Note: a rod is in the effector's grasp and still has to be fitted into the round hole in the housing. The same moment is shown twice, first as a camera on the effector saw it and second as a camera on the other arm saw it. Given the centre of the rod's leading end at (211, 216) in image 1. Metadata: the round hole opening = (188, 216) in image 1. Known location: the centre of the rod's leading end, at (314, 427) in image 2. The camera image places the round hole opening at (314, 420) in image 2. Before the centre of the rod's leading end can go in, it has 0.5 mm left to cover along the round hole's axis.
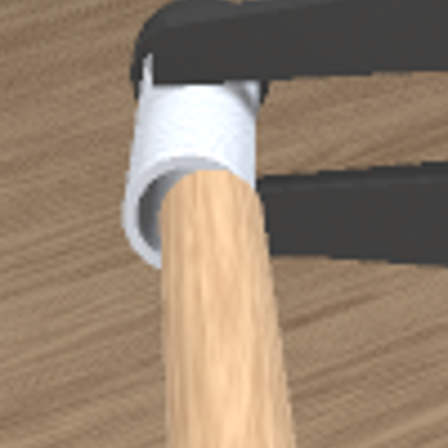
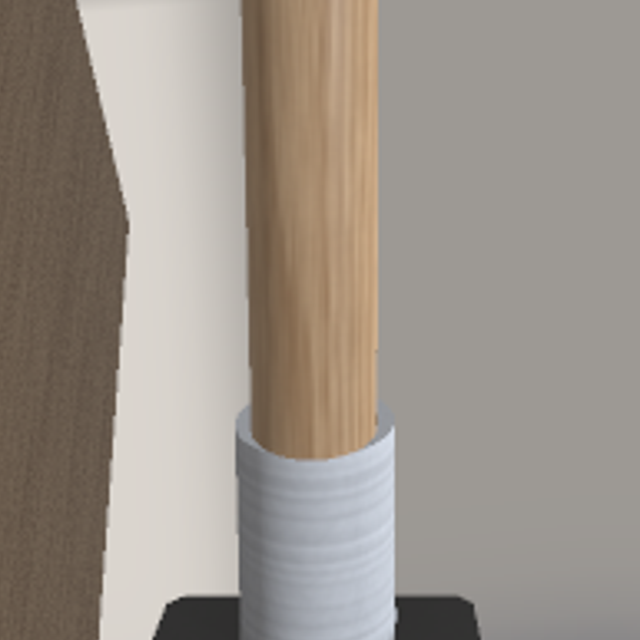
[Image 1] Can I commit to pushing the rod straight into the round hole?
No. Tilt the rod's tail end 3.5 degrees left, pivoting on its tip. Shift the rod 2.1 mm left. Then guide it straight in.
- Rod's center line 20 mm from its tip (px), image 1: (219, 313)
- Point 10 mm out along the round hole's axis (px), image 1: (185, 263)
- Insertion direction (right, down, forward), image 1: [-0.04, -0.31, 0.95]
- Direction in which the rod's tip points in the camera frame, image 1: [-0.10, -0.30, 0.95]
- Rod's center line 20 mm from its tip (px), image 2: (311, 187)
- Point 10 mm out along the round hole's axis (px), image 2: (313, 302)
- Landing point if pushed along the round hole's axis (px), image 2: (314, 432)
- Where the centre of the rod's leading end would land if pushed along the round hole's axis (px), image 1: (211, 214)
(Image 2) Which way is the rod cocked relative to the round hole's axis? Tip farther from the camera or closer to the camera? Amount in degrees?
3.6 degrees farther
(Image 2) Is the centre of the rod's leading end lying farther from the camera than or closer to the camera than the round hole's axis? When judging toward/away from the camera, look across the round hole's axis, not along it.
Closer
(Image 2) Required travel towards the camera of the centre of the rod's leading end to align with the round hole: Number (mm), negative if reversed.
-2.1
